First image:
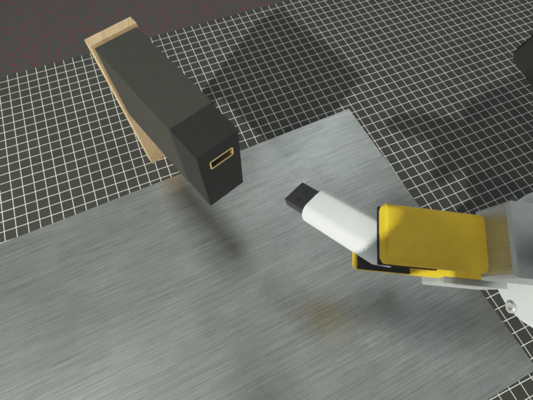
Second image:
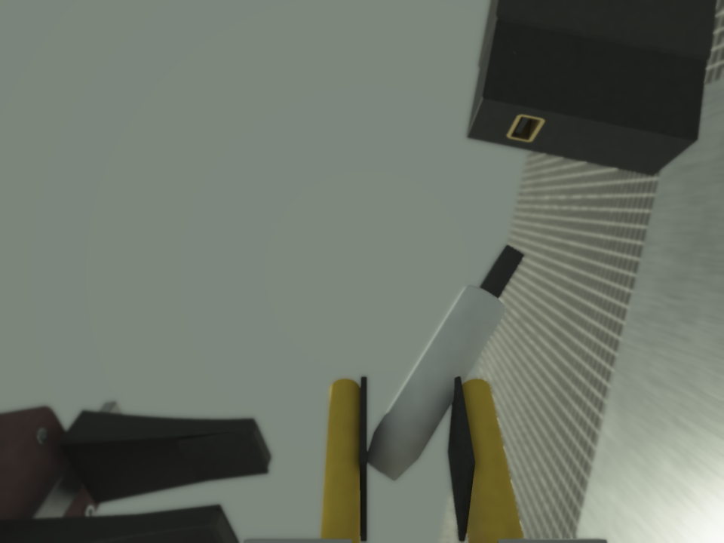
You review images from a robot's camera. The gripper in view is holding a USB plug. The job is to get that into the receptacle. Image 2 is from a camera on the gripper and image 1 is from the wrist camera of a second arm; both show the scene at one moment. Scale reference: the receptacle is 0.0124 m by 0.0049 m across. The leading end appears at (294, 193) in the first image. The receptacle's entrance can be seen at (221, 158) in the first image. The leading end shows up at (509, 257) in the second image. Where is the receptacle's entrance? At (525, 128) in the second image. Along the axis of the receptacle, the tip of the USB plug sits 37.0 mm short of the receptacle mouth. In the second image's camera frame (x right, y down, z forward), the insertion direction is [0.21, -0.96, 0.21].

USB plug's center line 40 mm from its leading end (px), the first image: (367, 236)
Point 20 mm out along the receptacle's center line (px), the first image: (248, 186)
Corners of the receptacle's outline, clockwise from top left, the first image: (210, 162), (231, 148), (232, 154), (212, 168)
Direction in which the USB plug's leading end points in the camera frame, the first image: [-0.67, -0.44, 0.59]
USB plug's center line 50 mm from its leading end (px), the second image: (388, 456)
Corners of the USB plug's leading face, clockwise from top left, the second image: (507, 243), (525, 254), (512, 270), (494, 260)
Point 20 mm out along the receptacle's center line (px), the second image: (512, 203)
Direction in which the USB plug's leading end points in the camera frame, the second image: [0.54, -0.80, 0.26]
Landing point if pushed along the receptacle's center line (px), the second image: (536, 103)
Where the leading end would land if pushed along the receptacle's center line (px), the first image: (243, 142)
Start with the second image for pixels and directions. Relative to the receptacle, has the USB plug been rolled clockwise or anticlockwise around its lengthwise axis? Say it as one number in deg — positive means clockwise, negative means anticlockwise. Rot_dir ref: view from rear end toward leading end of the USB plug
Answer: -0.7
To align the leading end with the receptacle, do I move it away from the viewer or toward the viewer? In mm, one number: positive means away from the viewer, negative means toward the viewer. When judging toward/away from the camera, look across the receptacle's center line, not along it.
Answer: 13.4
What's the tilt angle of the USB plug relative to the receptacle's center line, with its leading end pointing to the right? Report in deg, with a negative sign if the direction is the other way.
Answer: 19.7
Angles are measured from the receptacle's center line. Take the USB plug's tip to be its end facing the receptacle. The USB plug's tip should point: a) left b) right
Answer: a
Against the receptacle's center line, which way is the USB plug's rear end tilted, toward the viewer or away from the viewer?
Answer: Toward
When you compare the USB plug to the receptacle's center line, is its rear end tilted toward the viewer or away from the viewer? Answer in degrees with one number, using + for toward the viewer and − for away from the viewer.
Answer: 8.3
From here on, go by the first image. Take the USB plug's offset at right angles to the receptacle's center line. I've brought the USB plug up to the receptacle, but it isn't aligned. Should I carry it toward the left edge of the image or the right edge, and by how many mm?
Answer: The left edge, 13.0 mm
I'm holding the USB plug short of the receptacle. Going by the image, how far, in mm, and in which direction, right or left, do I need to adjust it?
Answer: 13.0 mm, left
